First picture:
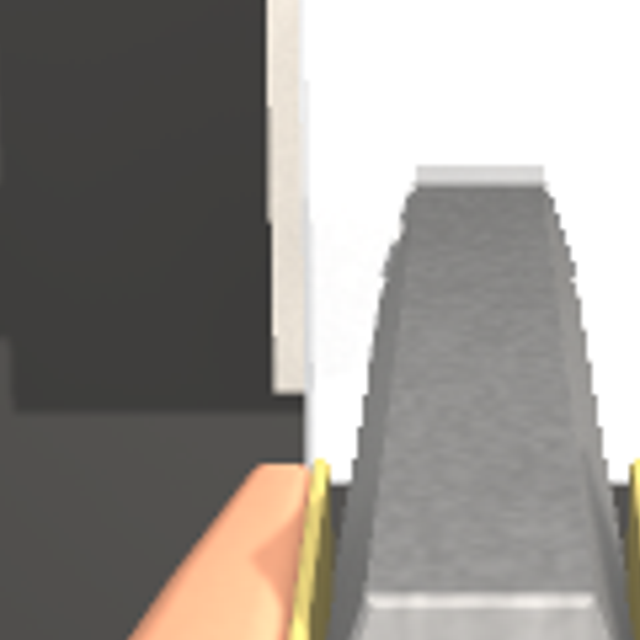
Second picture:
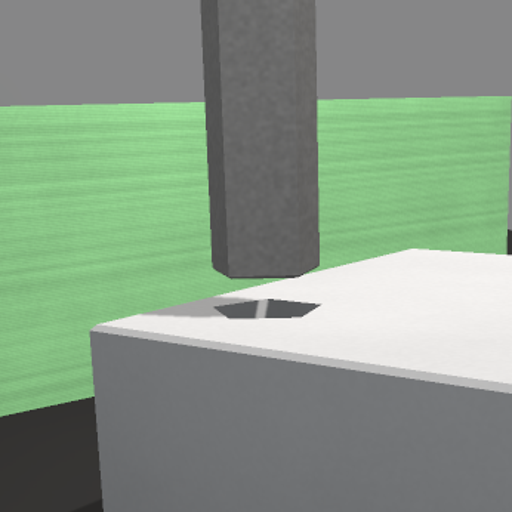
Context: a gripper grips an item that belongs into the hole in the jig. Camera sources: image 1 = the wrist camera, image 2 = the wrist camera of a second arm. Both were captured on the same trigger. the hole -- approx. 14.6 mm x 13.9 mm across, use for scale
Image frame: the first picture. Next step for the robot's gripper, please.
It's lined up and straight, so guide it straight in.
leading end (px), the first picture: [479, 264]
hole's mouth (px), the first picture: [479, 244]
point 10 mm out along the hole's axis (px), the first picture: [479, 287]
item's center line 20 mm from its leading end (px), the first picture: [479, 367]
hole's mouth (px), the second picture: [266, 309]
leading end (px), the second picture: [265, 271]
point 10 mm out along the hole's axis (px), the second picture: [264, 232]
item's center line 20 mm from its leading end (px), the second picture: [260, 111]
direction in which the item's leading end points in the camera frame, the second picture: [0.02, 0.96, 0.27]
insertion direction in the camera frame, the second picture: [0.02, 0.96, 0.27]
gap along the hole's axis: 5 mm
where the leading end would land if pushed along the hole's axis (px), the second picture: [266, 309]
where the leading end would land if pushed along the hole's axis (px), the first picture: [479, 244]
